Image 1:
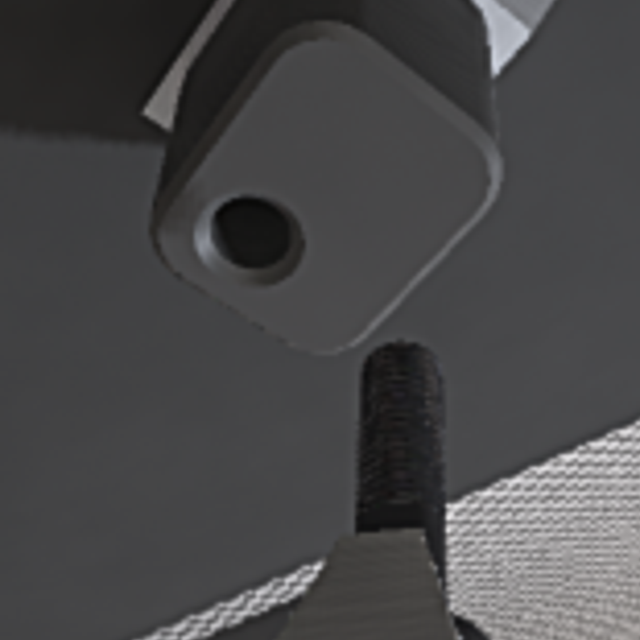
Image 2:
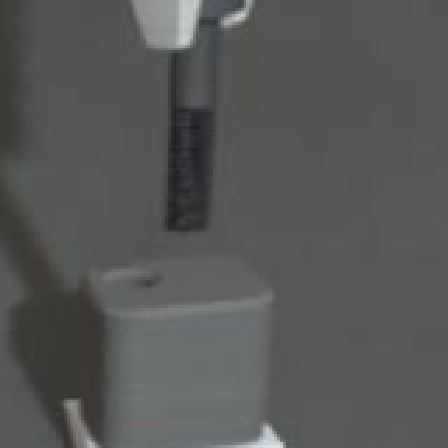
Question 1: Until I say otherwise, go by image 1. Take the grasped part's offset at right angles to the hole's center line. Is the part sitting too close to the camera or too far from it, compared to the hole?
Too far
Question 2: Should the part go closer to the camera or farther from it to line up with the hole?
Closer
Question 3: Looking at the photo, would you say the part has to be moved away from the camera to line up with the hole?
No
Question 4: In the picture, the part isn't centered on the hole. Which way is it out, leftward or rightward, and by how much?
Rightward, 23.2 mm
